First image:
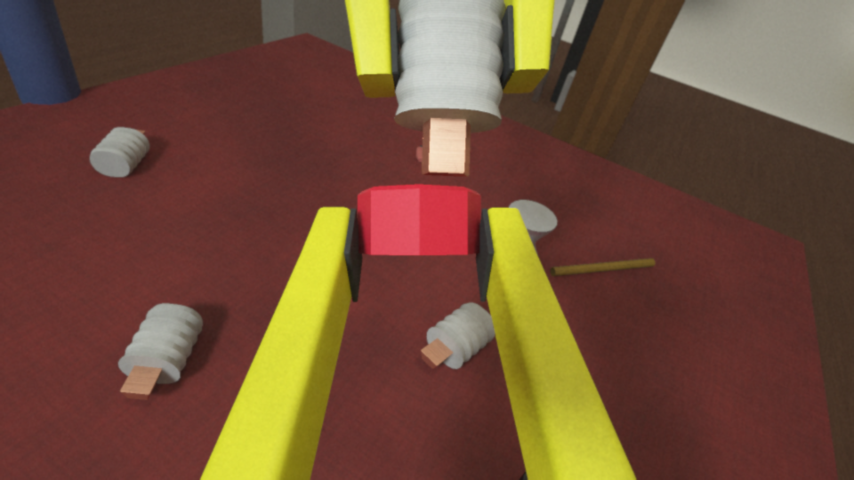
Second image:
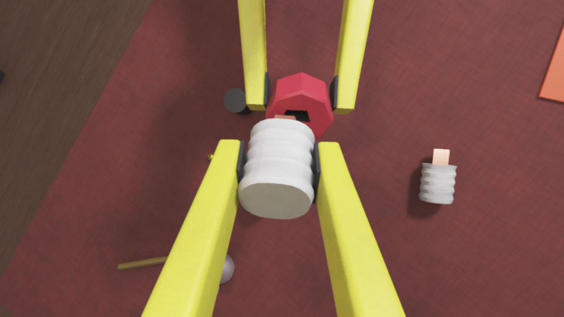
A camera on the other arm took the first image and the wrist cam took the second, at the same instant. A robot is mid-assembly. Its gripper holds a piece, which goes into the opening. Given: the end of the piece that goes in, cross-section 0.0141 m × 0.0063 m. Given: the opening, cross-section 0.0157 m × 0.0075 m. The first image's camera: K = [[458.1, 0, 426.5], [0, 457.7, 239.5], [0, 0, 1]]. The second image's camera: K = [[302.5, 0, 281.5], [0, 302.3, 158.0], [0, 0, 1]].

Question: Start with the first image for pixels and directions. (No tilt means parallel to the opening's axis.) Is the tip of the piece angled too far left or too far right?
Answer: Too far left
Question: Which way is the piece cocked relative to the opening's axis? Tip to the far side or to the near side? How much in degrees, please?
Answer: 0.9 degrees to the near side
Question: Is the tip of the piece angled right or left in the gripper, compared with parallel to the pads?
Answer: left
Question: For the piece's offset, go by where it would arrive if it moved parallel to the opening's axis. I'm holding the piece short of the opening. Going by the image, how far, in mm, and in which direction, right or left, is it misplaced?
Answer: 5.9 mm, right
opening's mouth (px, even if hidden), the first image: (425, 190)
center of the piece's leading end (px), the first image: (445, 174)
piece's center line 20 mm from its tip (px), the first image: (448, 105)
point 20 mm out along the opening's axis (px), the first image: (425, 121)
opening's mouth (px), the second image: (296, 115)
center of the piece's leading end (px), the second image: (284, 120)
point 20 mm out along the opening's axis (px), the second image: (295, 141)
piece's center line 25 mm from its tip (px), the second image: (280, 154)
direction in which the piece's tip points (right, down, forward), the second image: [0.08, -0.72, 0.69]
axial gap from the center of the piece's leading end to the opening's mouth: 4.6 mm
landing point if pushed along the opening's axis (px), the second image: (285, 114)
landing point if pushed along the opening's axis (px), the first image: (445, 190)
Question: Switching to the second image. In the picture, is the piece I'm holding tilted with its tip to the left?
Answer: No
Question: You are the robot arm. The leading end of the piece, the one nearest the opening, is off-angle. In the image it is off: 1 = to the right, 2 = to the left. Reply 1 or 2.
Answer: 1
